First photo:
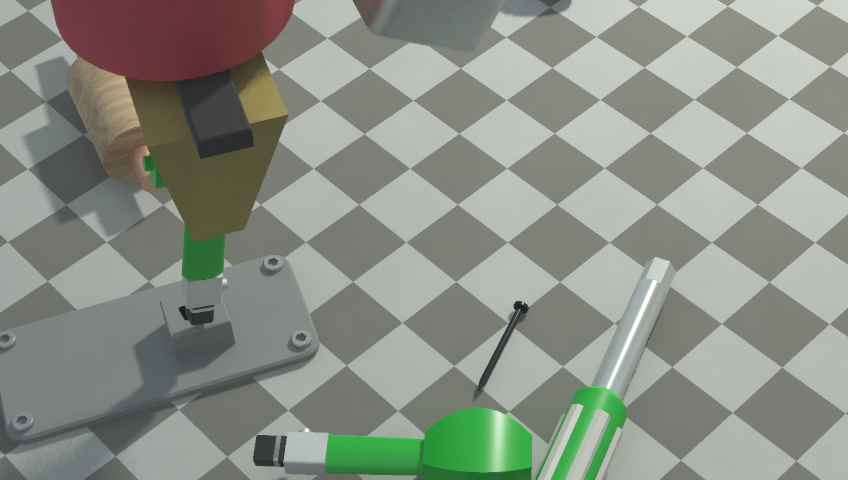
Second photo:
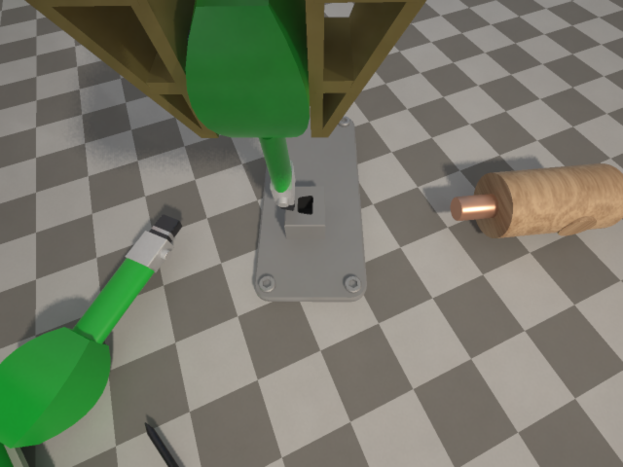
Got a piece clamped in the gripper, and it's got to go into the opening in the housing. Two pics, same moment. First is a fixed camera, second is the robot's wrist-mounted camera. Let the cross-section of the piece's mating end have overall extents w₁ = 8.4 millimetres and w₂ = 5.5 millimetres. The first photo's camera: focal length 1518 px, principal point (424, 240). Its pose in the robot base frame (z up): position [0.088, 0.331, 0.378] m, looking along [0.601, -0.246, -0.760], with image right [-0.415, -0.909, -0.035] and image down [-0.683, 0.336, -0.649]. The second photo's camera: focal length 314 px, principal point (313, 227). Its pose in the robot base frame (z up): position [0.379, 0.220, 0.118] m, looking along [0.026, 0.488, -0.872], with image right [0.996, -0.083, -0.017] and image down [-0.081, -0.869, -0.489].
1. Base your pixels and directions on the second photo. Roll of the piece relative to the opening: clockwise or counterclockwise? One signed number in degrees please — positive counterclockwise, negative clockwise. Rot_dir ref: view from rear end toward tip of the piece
0
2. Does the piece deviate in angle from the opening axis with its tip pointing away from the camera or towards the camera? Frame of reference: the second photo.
Away
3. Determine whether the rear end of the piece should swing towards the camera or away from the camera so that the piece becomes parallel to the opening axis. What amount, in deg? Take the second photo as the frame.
10° away
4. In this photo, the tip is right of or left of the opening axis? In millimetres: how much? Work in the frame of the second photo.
6.6 mm left
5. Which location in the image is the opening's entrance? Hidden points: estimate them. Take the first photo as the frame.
(194, 310)
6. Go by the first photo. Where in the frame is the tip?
(200, 317)
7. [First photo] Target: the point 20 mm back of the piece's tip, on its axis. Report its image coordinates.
(202, 272)
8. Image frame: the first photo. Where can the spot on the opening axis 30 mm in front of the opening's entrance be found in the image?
(179, 246)
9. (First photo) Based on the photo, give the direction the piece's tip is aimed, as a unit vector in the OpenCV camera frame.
[-0.14, 0.69, 0.71]
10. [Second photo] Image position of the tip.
(287, 200)
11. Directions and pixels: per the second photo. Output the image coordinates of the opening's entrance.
(305, 204)
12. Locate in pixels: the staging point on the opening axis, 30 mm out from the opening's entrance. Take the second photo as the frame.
(301, 151)
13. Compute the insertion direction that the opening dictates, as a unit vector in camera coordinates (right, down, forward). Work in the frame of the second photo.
[0.02, 0.49, 0.87]
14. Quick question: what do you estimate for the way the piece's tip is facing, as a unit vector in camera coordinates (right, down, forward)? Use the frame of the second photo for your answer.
[0.02, 0.32, 0.95]
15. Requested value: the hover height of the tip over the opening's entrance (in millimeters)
4.0
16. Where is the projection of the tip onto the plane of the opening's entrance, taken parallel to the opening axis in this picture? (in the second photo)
(288, 206)
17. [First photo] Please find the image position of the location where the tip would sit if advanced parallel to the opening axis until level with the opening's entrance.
(202, 325)
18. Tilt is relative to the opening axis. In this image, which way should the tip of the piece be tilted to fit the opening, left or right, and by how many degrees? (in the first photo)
Right, 11 degrees
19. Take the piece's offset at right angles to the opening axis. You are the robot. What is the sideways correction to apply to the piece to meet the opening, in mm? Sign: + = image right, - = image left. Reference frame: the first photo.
-1.2 mm
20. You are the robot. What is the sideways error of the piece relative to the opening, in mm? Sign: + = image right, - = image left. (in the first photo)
+1.2 mm
